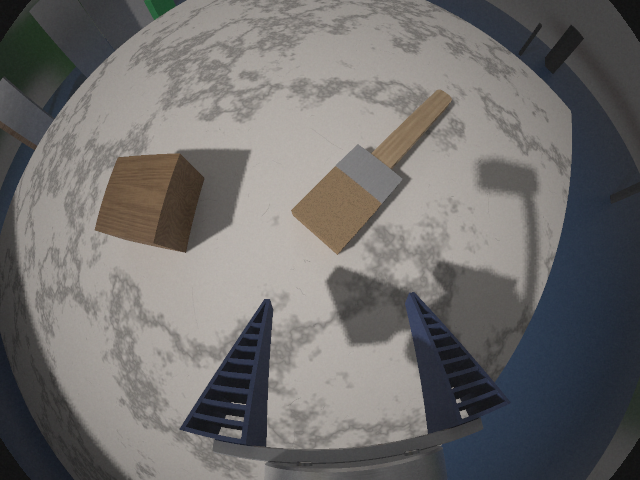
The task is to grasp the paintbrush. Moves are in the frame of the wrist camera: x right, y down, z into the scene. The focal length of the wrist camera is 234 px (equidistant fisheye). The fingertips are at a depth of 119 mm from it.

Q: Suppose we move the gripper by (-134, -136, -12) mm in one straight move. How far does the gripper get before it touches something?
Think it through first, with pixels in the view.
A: Path of the gripper's tip: (341, 302) to (143, 91)
Height above the table: 36 mm to 75 mm
Nothing is in the way.
Answer: All the way
